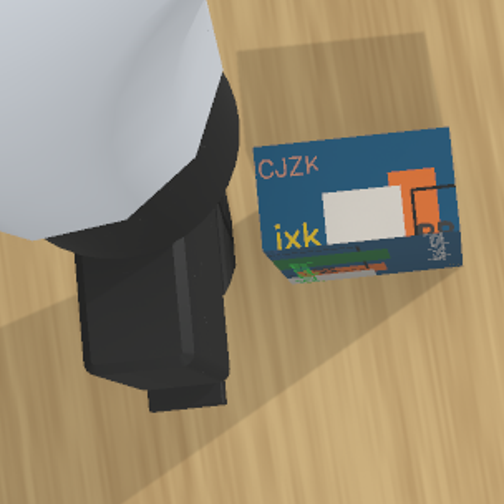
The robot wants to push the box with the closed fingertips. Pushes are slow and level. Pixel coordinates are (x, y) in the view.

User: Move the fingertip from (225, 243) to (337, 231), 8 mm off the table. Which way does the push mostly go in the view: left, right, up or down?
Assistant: right

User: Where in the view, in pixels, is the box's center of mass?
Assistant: (365, 210)

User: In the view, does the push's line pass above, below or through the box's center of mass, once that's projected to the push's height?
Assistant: Through it

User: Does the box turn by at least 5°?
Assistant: No
